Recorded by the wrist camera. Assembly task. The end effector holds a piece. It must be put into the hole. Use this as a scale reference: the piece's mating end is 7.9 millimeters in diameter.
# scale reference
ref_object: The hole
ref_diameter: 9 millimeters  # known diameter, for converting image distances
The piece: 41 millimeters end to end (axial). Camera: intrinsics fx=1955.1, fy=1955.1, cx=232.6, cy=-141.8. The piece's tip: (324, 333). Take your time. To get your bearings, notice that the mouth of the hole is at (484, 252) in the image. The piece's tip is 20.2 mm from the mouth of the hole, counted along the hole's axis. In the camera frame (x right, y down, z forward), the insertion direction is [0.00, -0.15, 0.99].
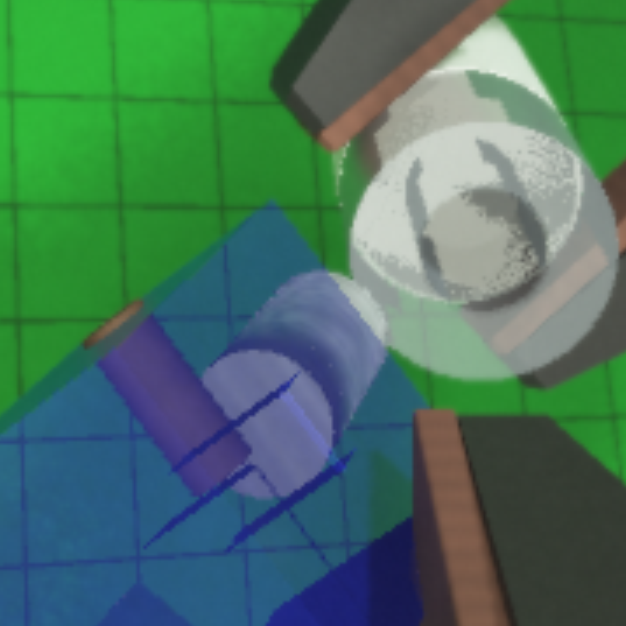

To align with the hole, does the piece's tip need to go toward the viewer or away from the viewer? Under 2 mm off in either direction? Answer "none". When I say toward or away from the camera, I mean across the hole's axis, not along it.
Away
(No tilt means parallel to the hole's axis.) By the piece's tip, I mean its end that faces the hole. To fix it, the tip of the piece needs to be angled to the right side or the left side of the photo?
It needs to be angled to the left side.
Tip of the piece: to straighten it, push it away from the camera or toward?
Toward
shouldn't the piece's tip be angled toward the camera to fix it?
yes
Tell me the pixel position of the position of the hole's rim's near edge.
(470, 193)
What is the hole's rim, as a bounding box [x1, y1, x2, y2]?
[421, 191, 547, 312]
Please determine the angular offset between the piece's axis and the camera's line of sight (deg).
20
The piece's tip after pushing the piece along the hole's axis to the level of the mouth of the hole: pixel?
(312, 223)
